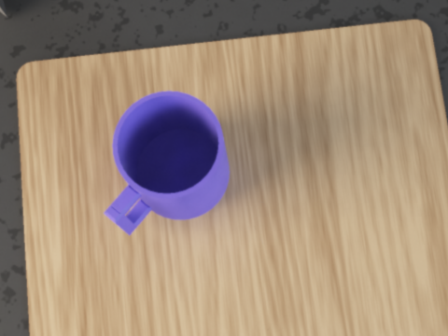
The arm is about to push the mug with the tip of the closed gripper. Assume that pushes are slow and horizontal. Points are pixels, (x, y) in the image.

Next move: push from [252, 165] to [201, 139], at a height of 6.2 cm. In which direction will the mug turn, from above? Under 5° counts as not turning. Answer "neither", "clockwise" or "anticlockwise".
anticlockwise

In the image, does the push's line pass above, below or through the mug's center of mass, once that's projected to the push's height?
Above it

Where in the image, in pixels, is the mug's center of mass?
[171, 167]

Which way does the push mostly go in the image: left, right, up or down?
left
